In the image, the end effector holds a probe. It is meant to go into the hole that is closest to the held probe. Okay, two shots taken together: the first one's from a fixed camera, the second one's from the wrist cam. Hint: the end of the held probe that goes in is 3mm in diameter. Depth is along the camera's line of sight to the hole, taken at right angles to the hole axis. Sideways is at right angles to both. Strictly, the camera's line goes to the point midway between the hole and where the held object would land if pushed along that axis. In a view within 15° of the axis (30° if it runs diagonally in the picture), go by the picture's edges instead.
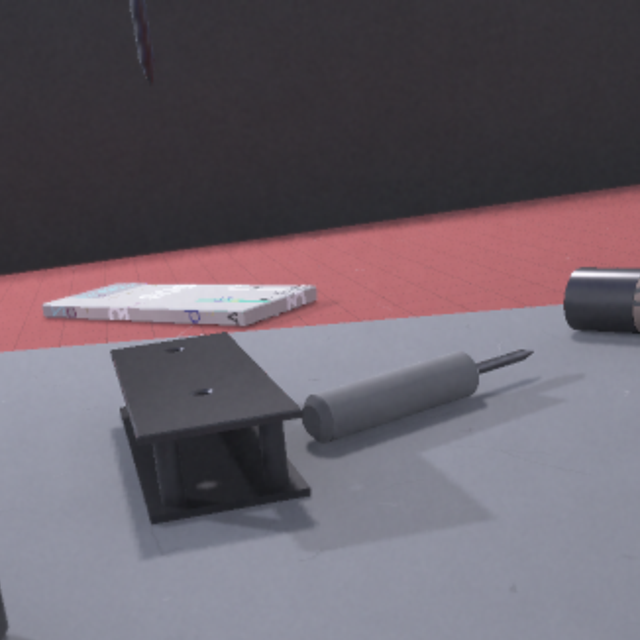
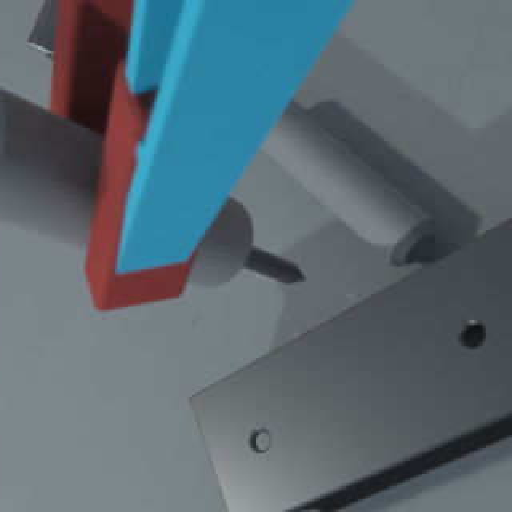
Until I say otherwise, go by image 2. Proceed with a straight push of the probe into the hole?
Not yet. Swing the probe's rear end 3° away from the camera, pivoting on its leading end. Shift the probe 1.1 mm up in the image and 1.2 mm away from the camera. Then slide it straight in.
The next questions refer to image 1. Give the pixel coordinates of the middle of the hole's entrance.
x=201, y=392
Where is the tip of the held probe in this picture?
x=151, y=85
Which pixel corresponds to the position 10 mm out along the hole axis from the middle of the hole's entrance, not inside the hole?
x=194, y=346
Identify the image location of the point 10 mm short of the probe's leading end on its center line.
x=142, y=29
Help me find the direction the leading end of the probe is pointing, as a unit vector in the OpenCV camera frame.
[0.15, 0.92, 0.36]
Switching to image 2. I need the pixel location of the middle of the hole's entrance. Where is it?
x=472, y=334
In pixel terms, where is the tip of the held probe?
x=303, y=279
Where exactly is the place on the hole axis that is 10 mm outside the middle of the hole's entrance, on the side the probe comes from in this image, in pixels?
x=449, y=326
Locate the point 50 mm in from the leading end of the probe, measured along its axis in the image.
x=87, y=192
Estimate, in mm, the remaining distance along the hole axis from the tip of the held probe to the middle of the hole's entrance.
61.8 mm
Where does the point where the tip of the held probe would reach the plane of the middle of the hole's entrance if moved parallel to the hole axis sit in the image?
x=475, y=342
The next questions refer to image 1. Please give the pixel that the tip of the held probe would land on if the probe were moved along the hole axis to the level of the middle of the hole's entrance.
x=193, y=393
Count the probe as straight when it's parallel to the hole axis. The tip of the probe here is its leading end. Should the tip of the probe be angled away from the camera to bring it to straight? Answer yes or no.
no
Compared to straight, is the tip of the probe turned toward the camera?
No
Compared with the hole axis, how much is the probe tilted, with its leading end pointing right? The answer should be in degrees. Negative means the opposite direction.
2
